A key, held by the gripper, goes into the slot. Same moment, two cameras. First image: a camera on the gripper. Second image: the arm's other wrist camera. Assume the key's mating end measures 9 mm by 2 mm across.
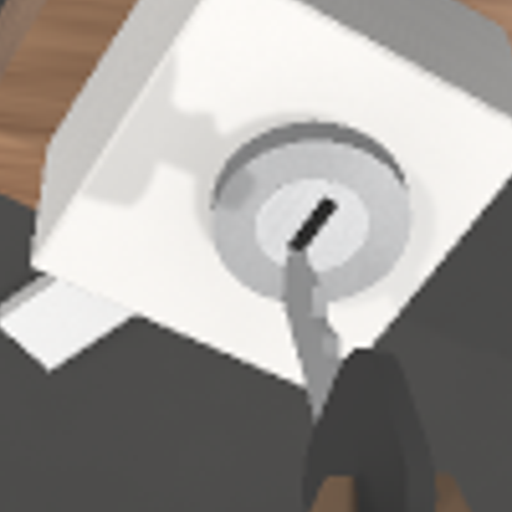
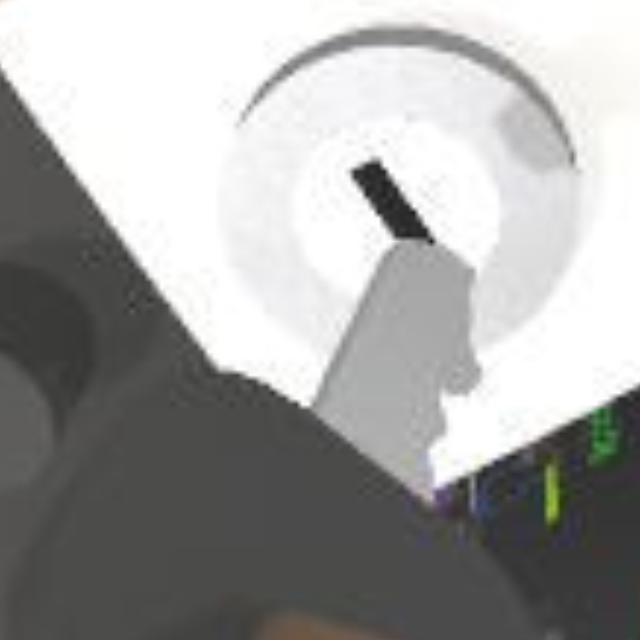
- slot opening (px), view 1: (312, 226)
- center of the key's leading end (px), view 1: (295, 258)
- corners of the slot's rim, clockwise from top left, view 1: (323, 196), (339, 204), (301, 255), (285, 247)
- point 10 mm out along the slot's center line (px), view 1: (317, 271)
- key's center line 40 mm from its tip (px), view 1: (368, 508)
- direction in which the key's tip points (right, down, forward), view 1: [-0.25, -0.66, 0.71]
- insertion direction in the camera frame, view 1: [-0.12, -0.59, 0.80]
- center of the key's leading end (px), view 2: (451, 267)
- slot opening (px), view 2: (397, 214)
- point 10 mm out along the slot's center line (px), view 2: (388, 271)
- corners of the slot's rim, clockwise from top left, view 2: (347, 171), (376, 155), (446, 255), (417, 271)
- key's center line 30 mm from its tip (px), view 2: (341, 542)
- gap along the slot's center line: 12 mm
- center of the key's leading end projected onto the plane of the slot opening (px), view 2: (457, 200)
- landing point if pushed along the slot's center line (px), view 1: (290, 205)
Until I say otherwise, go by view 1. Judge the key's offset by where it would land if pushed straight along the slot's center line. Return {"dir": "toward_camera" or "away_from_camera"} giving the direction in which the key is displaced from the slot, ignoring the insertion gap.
{"dir": "toward_camera"}
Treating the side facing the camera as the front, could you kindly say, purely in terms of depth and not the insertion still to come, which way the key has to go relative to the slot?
Toward the back
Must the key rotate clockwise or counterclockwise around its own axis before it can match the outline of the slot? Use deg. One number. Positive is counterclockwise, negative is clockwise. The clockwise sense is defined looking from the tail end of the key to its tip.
-17
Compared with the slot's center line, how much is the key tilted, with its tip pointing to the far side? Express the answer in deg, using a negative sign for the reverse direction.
-7
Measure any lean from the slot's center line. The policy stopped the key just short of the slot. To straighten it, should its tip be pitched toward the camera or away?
Its tip should be pitched away from the camera.
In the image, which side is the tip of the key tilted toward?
Left
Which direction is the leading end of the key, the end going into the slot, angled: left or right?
left
